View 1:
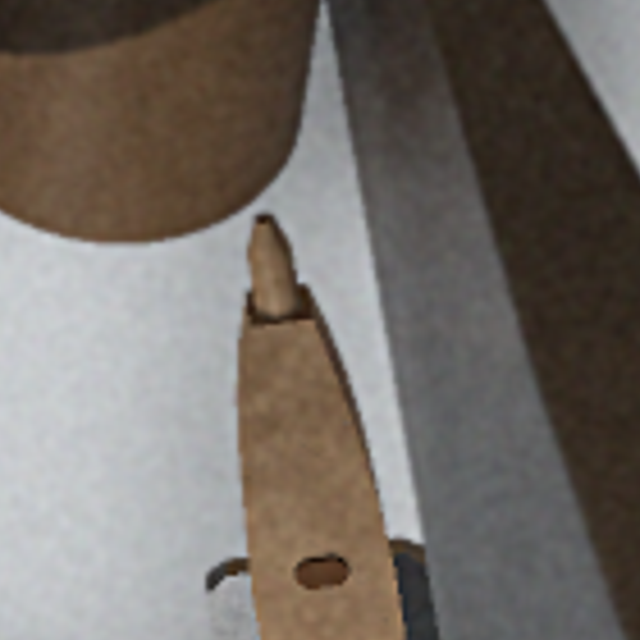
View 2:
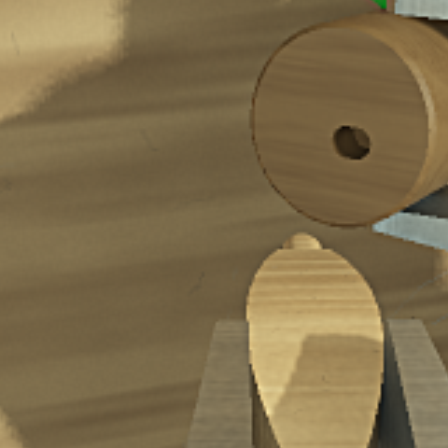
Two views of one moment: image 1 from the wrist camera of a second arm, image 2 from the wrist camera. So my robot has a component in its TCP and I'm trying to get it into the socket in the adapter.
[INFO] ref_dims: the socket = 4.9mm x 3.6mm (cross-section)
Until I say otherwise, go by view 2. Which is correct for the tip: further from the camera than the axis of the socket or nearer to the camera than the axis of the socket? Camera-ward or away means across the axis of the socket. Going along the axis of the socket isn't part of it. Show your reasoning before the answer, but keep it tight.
View 2: tip at (300, 238), socket at (351, 143)
View 1: tip at (264, 217), socket at (137, 120)
Let g be the gap along the axis, d the offset away from view 2's camera, and s the offset downward in view 2
s ≈ 7.2 mm
In view 2 it looks 9.1 mm out along the axis: 0.44 g + 0.9 d - 0.05 s = 9.1
In view 1 it looks 5.7 mm out along the axis: 0.64 g - 0.69 d + 0.35 s = 5.7
Solving: g = 10.7 mm, d = 5.3 mm
Final answer: Further
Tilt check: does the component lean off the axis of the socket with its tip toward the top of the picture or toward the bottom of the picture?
Up
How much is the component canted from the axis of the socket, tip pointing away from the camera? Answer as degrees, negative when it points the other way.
20
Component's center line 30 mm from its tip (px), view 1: (328, 609)
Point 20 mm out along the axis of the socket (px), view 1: (123, 306)
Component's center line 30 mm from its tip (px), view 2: (315, 390)
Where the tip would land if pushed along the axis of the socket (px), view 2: (340, 217)
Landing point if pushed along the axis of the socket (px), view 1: (279, 113)
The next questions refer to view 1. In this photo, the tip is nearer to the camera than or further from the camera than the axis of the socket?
Further
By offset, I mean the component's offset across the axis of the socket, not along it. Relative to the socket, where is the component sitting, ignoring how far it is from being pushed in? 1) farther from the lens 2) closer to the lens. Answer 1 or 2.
1
